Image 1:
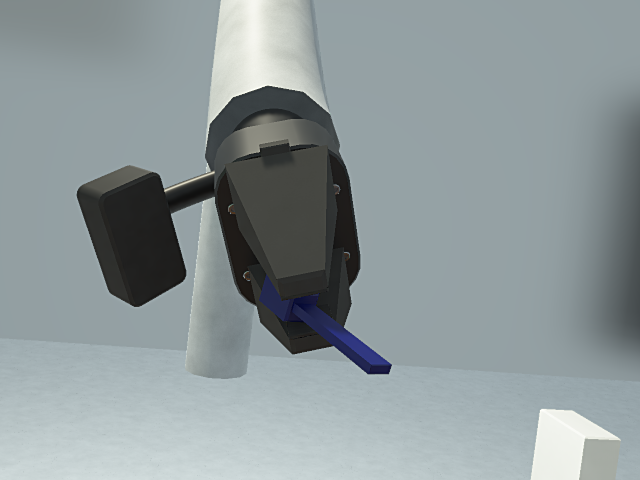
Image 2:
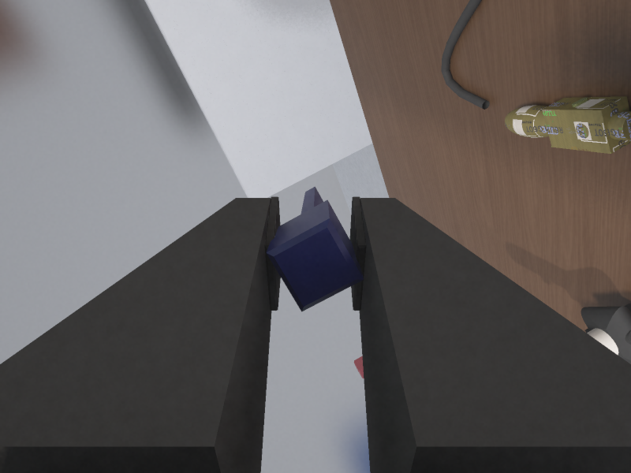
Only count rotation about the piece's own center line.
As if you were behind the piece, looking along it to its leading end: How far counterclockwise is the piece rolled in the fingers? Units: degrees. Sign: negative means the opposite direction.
29

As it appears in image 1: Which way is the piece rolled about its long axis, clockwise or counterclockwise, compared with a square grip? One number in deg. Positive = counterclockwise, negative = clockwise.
-29

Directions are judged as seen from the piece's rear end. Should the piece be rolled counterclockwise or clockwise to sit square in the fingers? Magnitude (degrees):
clockwise, 29°

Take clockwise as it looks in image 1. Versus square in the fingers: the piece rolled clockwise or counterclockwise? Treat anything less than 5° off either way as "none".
clockwise
